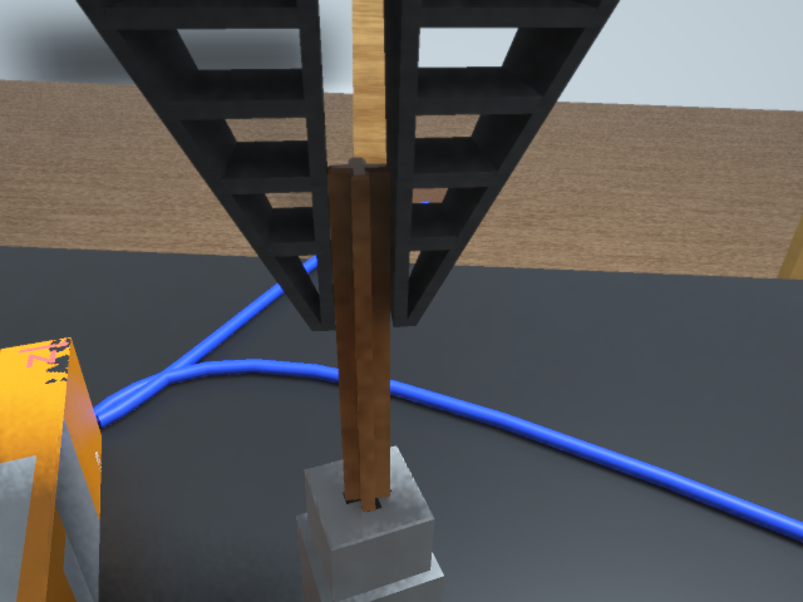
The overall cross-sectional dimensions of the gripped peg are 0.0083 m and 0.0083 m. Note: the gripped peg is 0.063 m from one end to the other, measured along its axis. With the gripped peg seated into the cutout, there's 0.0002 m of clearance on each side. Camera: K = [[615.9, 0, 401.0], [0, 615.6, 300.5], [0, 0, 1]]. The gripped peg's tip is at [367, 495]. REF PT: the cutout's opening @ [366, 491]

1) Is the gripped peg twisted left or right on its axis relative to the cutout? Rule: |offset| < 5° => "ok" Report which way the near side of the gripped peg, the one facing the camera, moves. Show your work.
Across its tip, its midline runs from [347, 496] to [386, 493]
Matched to the cutout, that would run from [348, 500] to [385, 489]
So it's rolled about 15° left
=> left
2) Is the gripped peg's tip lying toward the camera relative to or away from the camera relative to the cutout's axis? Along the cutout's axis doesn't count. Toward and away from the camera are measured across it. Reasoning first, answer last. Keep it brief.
Tip at [367, 495], cutout at [366, 491]
Gap along the axis ≈ 0.3 mm
Pushed straight in, it lands at [367, 496]
Its miss has a component of 4.3 px toward the camera
Scale that way ≈ 4.26 px/mm
Offset = 4.3 / 4.26 = 1.0 mm
=> toward
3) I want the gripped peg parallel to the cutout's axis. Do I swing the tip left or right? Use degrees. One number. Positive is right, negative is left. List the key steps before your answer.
Tip at [367, 495]
50 mm back along its center line: [360, 252]
If it were straight, that would be at [367, 256]
The difference has a component of 7.0 px left
At about 6.98 px/mm, that's 7.0 / 6.98 = 1.0 mm
Its upper end leans asin(1.0 / 50) = 1° that way, so its tip points right
=> -1
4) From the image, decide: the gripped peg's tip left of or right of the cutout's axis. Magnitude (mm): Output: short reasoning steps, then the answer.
Tip at [367, 495], cutout at [366, 491]
Gap along the axis ≈ 0.3 mm
Pushed straight in, it lands at [367, 496]
Its miss has a component of 0.4 px right
Scale that way ≈ 5.37 px/mm
Offset = 0.4 / 5.37 = 0.1 mm
=> right, 0.1 mm
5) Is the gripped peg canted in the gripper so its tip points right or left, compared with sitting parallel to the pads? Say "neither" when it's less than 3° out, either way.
neither
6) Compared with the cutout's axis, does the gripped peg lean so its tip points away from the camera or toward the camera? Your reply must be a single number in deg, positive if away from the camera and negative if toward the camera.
-1
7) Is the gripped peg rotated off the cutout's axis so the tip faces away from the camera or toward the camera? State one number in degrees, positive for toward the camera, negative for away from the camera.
1
